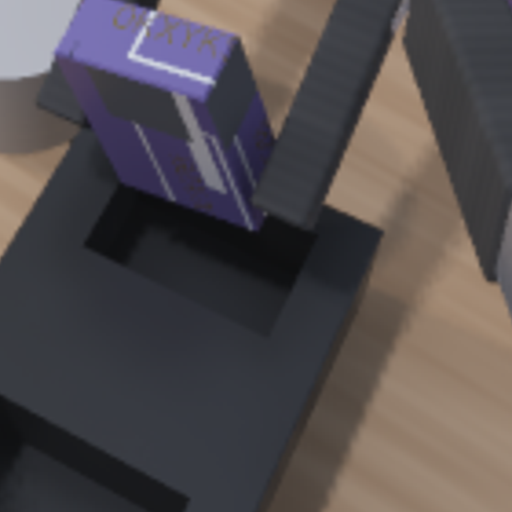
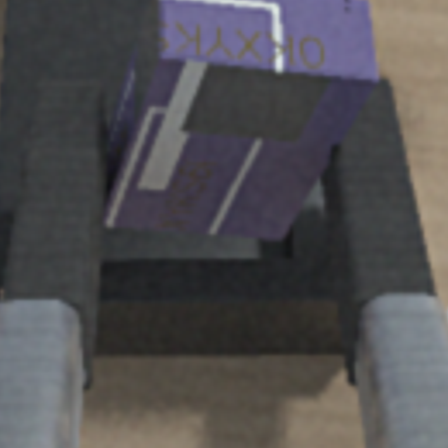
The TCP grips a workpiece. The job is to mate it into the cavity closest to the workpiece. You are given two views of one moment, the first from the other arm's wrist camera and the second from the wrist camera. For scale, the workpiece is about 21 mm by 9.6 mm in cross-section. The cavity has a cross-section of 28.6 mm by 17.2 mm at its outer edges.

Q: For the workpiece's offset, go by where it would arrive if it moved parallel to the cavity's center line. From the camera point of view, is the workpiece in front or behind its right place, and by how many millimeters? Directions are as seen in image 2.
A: In front, 4.5 mm
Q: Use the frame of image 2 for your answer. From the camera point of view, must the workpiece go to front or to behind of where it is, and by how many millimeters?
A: To behind, 4.5 mm
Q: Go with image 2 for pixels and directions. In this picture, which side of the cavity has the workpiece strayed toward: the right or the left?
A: It has strayed toward the right.
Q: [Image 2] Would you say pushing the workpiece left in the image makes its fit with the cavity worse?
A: No
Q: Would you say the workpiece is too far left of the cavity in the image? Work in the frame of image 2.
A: No
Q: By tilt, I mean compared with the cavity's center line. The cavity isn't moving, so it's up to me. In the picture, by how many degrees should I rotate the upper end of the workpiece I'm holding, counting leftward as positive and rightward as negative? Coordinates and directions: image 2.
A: 13°
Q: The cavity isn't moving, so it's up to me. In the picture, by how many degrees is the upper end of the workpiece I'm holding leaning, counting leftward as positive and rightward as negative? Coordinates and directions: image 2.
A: -13°
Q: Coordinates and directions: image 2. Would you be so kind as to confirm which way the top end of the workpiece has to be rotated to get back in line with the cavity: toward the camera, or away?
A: Toward
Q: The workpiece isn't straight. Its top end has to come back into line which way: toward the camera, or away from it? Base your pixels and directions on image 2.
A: toward
